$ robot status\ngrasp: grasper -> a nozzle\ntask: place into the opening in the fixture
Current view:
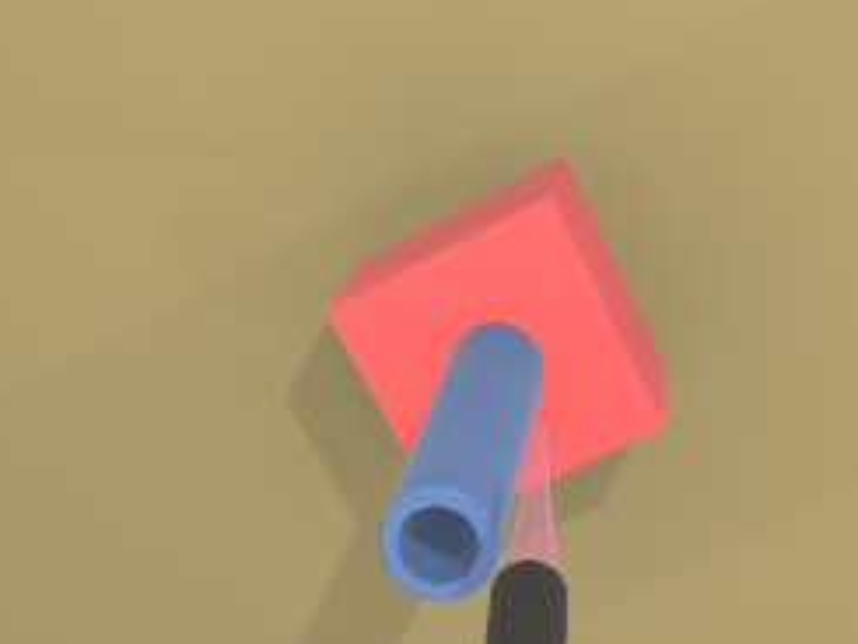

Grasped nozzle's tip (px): [540, 430]
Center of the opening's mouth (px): [438, 545]
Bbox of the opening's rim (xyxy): [397, 506, 479, 584]
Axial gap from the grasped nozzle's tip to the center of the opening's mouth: 1.5 mm
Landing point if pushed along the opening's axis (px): [541, 426]

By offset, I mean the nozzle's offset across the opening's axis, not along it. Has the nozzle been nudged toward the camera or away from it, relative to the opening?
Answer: Toward it

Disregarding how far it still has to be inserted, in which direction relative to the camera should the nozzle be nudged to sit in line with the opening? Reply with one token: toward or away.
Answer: away

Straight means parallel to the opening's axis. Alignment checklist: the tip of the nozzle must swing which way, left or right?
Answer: right

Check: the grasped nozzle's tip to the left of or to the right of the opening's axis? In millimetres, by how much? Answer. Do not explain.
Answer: Right, 7.6 mm

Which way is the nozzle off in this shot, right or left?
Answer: It's off to the right.
